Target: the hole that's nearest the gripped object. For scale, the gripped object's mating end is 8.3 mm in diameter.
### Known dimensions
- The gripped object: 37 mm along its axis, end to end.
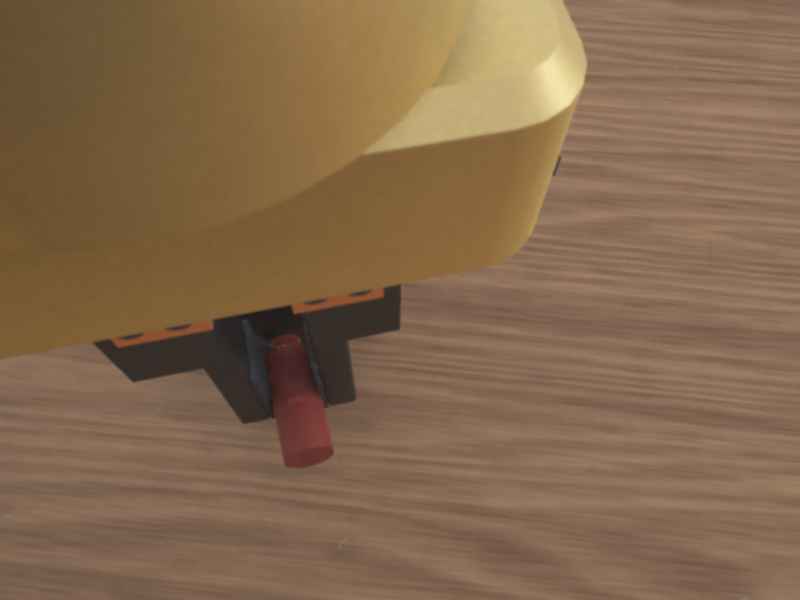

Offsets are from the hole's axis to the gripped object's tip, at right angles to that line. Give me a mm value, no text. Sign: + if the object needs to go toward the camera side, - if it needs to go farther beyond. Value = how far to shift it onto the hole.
-3.1

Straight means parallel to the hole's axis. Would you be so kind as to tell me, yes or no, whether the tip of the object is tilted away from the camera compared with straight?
Yes

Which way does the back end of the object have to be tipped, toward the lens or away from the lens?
Away from the lens

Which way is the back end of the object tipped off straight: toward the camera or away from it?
The back end is tipped toward the camera.

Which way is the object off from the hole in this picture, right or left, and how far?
Right, 4.4 mm
